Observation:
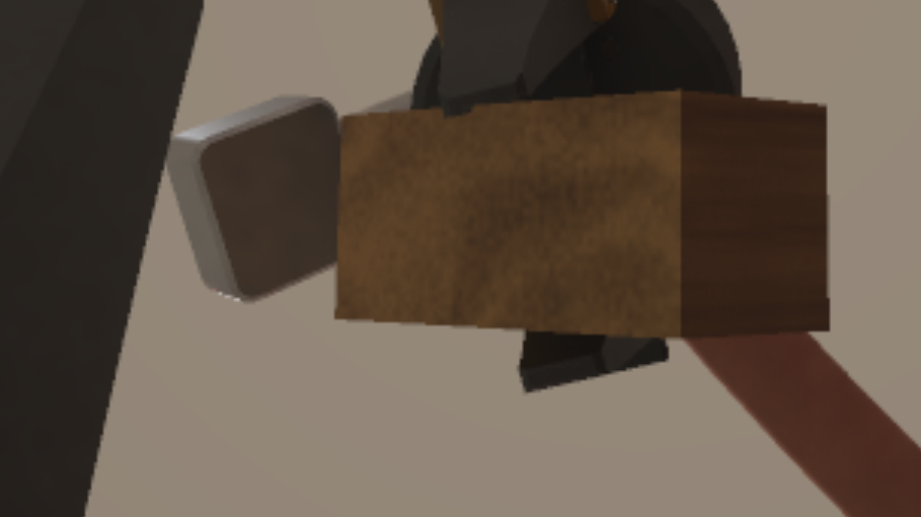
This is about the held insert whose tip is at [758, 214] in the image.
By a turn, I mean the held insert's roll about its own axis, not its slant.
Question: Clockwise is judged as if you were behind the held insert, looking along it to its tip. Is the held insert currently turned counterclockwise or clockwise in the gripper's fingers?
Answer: counterclockwise

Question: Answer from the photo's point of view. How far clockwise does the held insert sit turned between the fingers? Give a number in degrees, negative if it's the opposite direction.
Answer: 23.1

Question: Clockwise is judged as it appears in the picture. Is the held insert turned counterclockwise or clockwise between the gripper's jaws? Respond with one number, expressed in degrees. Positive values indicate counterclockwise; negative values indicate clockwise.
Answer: -23.1
